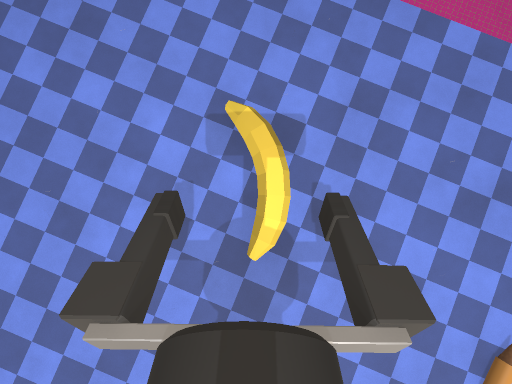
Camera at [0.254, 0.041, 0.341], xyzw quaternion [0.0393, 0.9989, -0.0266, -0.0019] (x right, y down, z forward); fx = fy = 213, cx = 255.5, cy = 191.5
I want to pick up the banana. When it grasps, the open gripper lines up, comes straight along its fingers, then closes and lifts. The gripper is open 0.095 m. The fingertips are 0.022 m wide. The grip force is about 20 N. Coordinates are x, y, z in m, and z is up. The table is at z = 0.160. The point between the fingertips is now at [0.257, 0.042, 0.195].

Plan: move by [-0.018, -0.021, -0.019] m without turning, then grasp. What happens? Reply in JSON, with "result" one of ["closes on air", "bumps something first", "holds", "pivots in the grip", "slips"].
{"result": "holds"}
